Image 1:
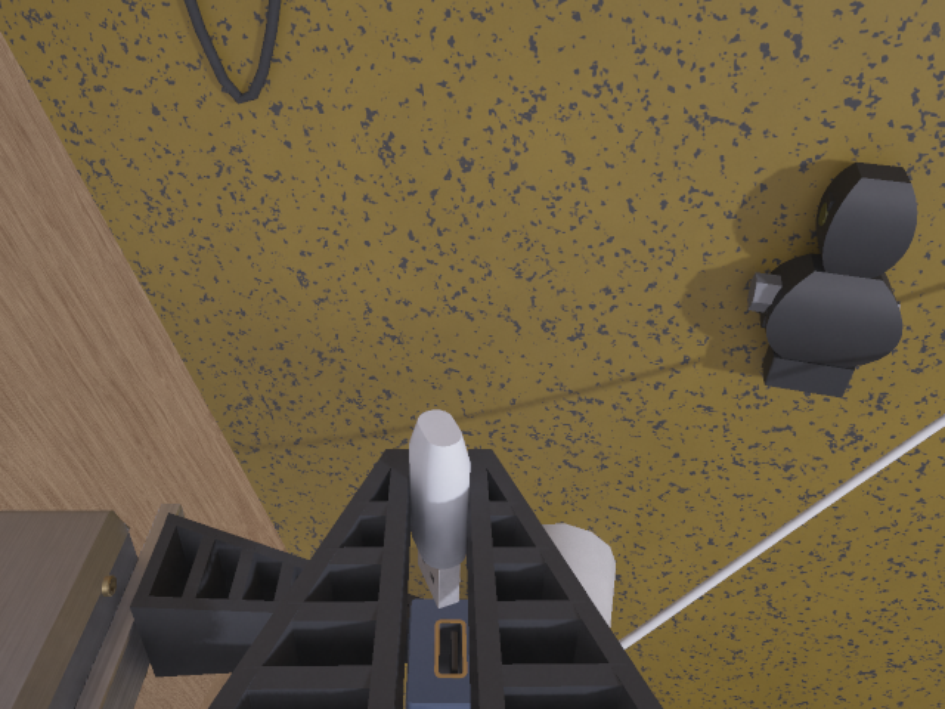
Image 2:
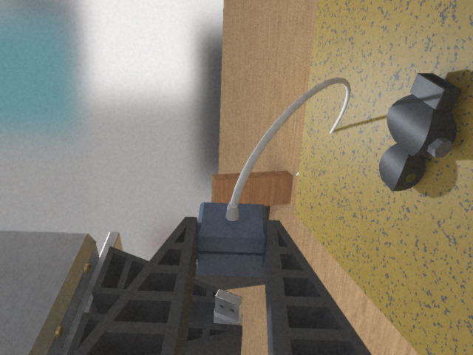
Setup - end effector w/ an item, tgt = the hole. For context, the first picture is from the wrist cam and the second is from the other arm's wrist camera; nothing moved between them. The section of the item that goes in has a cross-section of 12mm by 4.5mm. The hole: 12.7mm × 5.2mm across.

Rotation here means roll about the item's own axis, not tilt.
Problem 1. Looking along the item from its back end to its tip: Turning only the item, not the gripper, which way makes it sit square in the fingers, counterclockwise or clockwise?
Clockwise
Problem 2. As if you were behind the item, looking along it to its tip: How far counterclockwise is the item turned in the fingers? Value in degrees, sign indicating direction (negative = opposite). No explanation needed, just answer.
21
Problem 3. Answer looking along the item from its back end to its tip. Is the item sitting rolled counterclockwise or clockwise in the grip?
Counterclockwise
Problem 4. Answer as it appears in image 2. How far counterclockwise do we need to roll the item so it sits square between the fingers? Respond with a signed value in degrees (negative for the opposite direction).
21
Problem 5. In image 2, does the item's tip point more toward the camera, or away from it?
Toward
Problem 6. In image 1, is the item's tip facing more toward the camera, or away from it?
Away
